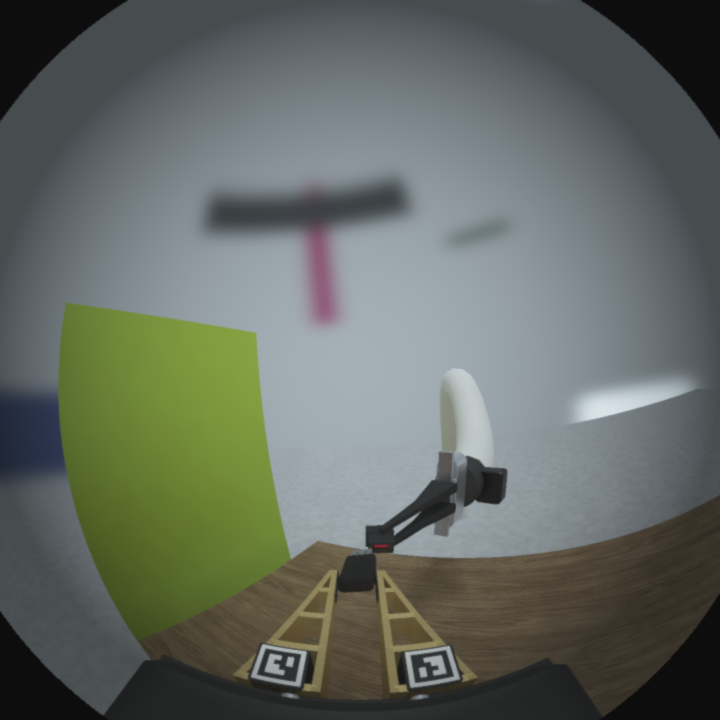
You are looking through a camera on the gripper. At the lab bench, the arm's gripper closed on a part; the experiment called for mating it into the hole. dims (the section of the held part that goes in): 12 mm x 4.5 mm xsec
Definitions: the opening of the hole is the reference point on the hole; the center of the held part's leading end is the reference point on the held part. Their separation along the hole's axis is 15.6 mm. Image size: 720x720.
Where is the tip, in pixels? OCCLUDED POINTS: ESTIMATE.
[362, 552]

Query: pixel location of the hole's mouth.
[381, 547]

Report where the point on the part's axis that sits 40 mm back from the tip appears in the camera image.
[356, 580]

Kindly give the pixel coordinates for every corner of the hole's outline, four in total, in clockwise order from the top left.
[372, 545], [390, 544], [390, 550], [372, 550]

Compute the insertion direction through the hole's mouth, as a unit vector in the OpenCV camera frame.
[0.02, 0.15, 0.99]

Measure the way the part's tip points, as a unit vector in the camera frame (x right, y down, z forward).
[0.11, 0.29, 0.95]

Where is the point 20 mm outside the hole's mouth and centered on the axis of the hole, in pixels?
[383, 562]

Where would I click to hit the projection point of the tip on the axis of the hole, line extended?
[383, 559]

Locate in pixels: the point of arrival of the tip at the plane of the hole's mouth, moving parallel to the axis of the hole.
[362, 541]

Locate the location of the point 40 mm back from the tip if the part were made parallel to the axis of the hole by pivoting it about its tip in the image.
[363, 589]

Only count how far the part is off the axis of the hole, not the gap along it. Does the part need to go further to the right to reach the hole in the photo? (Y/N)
Y

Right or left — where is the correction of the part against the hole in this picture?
Right

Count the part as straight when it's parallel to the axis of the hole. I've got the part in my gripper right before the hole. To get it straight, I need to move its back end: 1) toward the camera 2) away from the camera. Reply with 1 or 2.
2

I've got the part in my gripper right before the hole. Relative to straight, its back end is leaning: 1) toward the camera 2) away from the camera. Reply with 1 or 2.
1

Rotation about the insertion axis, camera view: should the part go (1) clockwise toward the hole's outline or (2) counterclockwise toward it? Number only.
1

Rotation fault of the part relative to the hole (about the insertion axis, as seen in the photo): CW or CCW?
CCW

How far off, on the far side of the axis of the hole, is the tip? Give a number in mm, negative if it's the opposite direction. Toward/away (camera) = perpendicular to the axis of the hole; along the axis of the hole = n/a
-7.1
